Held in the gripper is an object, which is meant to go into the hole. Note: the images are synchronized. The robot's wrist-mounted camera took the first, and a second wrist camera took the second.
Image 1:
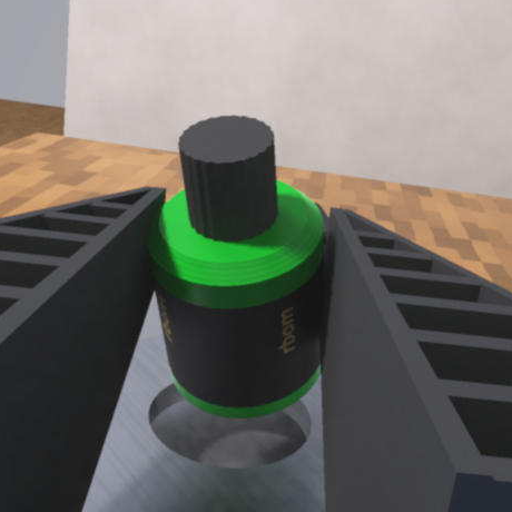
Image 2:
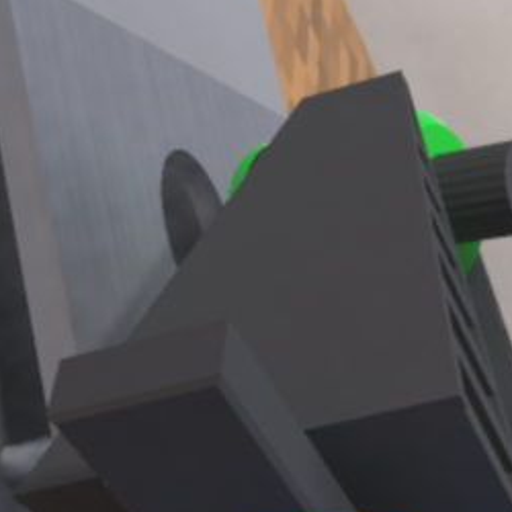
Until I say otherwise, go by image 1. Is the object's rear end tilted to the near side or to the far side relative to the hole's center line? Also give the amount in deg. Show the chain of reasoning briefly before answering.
If it were straight, the object would be seen about 61° from end-on
It's seen about 42° from end-on
Its rear end leans 61 - 42 = 19° to the near side, so its leading end points to the far side
=> near side, 19 degrees
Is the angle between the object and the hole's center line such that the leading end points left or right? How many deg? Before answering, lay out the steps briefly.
Leading end at (248, 363)
30 mm back along its center line: (233, 209)
If it were straight, that would be at (270, 181)
The difference has a component of 32.3 px left
At about 7.07 px/mm, that's 32.3 / 7.07 = 4.6 mm
Its rear end leans asin(4.6 / 30) = 9° that way, so its leading end points right
=> right, 9 degrees
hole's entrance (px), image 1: (231, 414)
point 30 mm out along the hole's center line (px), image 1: (251, 241)
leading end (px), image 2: (270, 228)
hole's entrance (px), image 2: (202, 236)
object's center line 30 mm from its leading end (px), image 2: (451, 198)
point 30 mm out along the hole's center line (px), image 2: (398, 178)
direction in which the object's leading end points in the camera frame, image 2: [-0.84, 0.18, 0.51]
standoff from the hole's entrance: 9.9 mm
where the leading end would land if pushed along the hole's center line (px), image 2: (207, 247)
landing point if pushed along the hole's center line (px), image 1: (242, 417)
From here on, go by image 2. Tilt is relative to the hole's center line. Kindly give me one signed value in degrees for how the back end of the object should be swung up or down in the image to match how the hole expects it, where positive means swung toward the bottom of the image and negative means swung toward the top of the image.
-6°
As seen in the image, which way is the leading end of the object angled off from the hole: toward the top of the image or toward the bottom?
top
